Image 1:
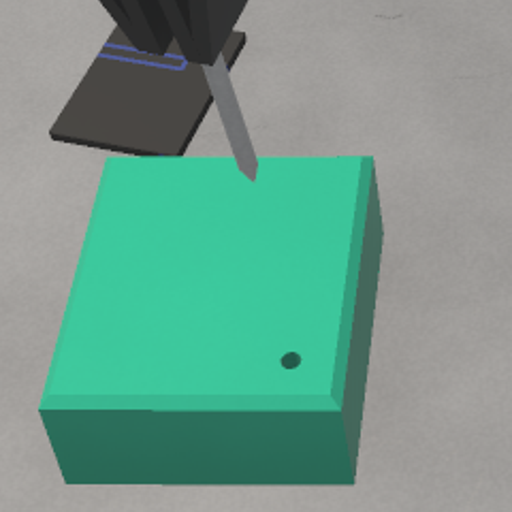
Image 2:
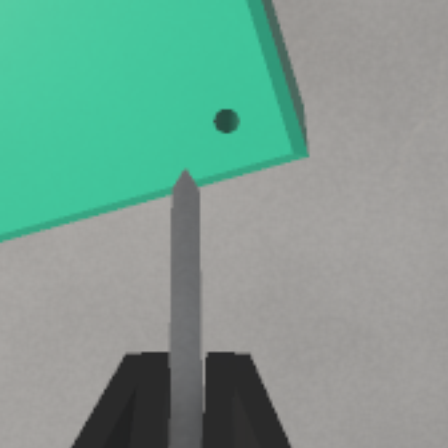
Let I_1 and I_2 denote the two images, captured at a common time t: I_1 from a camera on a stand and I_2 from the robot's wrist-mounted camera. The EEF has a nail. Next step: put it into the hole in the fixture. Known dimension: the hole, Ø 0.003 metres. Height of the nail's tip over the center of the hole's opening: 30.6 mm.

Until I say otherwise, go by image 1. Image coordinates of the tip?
(253, 180)

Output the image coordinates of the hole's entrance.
(290, 360)

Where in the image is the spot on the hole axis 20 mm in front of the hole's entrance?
(272, 269)

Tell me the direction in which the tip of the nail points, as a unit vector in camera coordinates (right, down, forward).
[0.05, 0.58, 0.81]

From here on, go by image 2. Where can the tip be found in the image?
(185, 170)

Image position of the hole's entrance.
(226, 121)

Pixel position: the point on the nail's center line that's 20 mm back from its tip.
(185, 289)

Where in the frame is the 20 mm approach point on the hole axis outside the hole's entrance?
(224, 183)

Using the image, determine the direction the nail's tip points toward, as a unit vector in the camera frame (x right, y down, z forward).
[-0.03, -0.52, 0.85]

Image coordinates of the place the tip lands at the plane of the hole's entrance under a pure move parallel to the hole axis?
(194, 75)

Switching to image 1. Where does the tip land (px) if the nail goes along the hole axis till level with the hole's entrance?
(282, 325)

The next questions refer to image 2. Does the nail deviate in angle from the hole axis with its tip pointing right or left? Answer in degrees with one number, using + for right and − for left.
-3

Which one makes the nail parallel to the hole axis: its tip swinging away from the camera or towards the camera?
Away

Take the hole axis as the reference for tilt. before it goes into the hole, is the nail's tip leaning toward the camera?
yes

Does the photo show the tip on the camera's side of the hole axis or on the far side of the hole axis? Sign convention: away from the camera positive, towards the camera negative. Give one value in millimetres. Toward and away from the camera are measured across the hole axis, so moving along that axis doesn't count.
-5.2
